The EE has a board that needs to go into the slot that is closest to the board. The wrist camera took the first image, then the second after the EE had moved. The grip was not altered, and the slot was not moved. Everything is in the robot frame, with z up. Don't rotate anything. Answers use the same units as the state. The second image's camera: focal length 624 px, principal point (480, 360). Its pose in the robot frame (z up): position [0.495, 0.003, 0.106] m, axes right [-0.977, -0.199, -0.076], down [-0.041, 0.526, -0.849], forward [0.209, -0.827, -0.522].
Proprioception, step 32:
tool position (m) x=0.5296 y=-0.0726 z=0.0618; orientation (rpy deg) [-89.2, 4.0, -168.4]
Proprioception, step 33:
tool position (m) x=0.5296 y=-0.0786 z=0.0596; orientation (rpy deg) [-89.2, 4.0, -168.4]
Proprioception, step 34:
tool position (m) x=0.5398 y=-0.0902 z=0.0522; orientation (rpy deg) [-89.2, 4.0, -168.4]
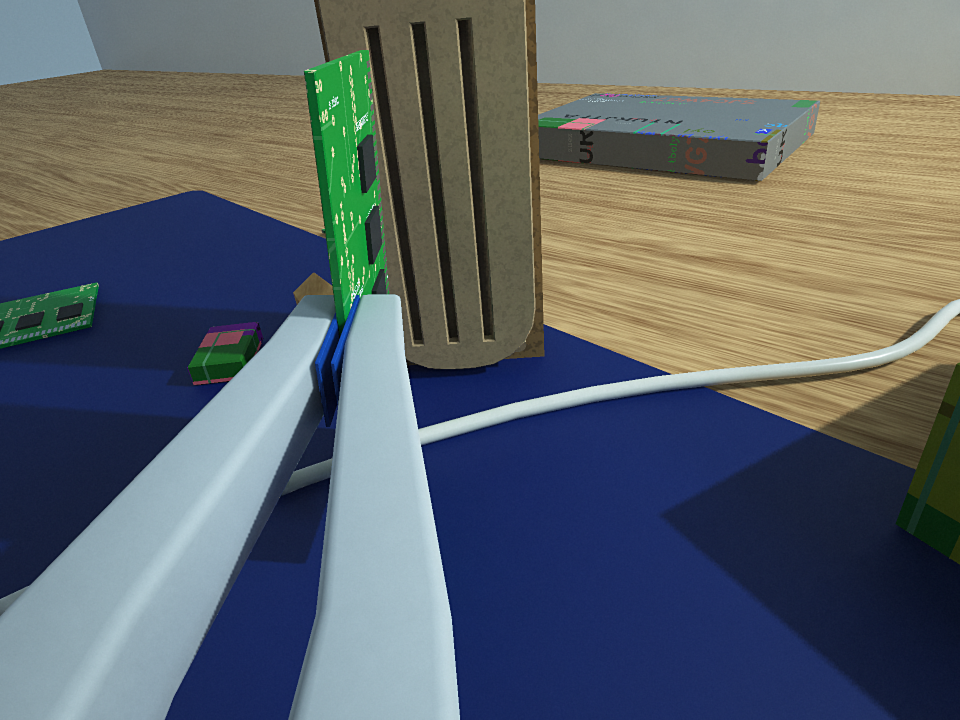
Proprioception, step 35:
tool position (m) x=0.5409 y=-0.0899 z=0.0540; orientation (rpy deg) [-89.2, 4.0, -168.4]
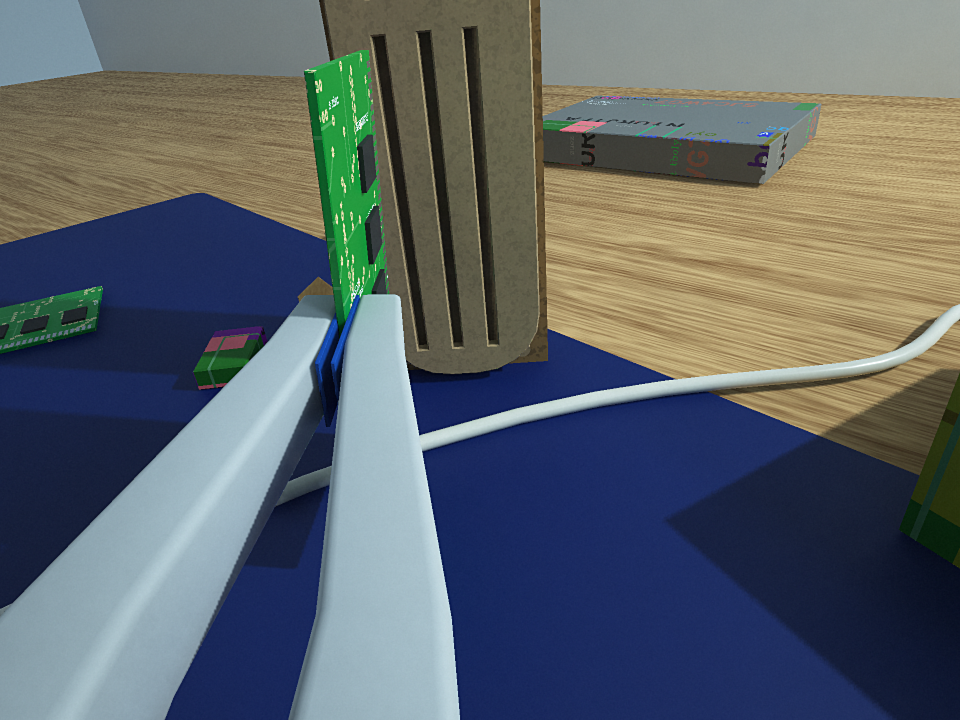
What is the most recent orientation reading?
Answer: [-89.2, 4.0, -168.4]
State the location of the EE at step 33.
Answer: x=0.5296 y=-0.0786 z=0.0596
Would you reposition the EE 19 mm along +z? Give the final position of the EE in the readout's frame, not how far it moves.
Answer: x=0.5409 y=-0.0899 z=0.0730
